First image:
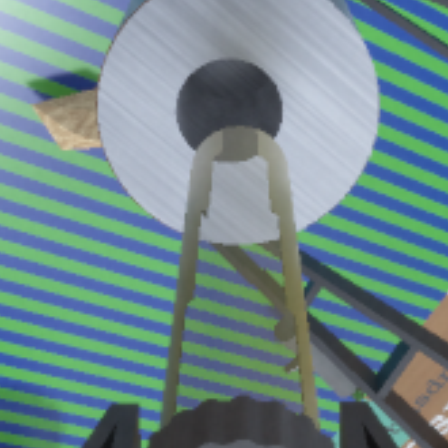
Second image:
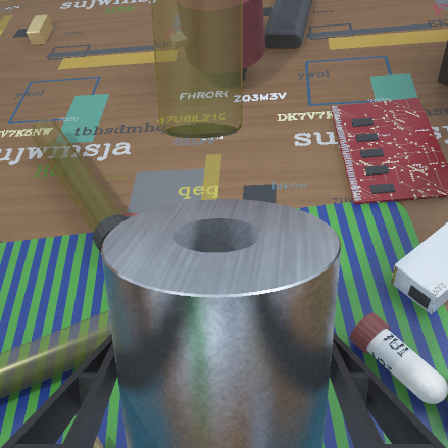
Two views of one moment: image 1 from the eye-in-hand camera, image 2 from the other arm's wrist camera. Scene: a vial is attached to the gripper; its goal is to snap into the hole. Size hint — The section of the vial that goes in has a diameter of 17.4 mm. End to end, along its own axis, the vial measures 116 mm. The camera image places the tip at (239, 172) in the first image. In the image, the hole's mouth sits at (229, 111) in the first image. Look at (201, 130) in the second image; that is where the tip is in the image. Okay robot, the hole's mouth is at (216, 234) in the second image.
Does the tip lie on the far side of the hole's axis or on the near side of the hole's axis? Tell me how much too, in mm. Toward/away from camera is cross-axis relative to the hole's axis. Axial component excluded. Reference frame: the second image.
4.0 mm to the near side

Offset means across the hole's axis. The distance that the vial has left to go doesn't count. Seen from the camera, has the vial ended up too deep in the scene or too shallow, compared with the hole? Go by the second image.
Too shallow

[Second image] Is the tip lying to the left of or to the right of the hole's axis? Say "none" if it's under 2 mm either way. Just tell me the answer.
Left

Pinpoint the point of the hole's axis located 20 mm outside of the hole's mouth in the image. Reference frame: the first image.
(228, 139)

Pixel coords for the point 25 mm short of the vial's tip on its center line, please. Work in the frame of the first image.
(239, 218)

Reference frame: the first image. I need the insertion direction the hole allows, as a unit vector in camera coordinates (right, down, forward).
[-0.01, -0.29, 0.96]

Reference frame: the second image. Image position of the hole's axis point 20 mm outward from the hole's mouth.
(214, 151)

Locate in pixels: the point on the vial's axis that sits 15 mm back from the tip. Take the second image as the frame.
(198, 53)

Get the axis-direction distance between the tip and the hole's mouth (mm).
25.5

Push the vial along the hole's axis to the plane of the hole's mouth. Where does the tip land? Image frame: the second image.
(205, 241)

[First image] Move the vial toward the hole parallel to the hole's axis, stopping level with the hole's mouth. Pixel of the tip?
(239, 133)

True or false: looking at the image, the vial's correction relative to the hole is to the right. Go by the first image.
False

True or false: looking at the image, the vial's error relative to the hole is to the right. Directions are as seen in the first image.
True

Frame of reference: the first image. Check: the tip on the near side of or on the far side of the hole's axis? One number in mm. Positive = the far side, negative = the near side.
4.4

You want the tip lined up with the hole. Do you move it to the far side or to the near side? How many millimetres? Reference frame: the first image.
4.4 mm to the near side
